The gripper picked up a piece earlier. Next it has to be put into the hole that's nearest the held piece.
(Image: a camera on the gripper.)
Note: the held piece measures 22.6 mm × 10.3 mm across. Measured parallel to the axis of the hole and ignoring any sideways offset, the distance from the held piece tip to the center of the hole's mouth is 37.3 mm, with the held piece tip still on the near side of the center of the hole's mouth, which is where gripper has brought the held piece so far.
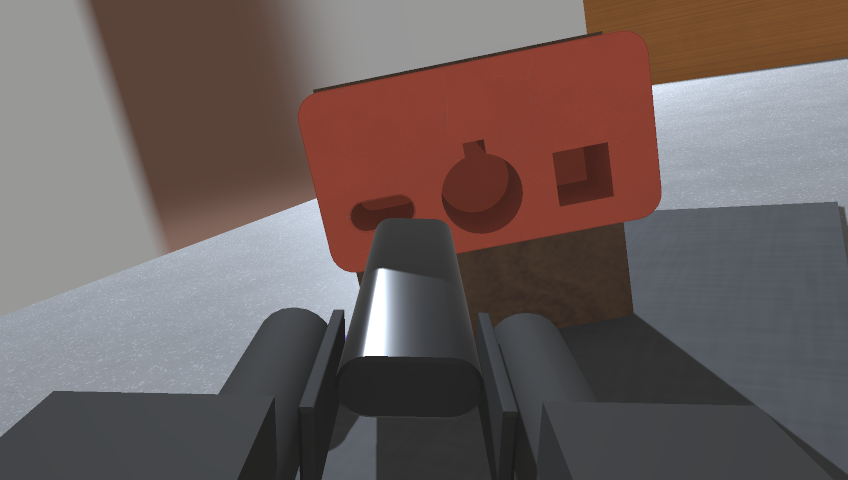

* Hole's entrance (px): (382, 213)
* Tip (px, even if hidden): (413, 234)
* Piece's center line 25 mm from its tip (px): (412, 259)
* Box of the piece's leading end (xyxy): [377, 219, 449, 250]
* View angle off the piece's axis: 15°
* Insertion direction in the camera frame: [-0.01, -0.26, 0.96]
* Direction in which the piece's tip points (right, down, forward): [-0.01, -0.26, 0.96]
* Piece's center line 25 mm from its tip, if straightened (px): (412, 259)
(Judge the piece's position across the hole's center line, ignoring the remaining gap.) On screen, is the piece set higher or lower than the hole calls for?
higher
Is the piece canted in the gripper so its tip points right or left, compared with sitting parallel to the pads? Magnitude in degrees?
0°
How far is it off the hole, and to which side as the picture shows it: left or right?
11.2 mm to the right
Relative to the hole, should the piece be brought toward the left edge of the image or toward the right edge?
It should be brought toward the left edge.
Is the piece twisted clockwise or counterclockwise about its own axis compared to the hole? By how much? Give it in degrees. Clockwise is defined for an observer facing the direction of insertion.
13° clockwise
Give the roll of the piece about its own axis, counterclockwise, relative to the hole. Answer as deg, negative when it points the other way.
-13
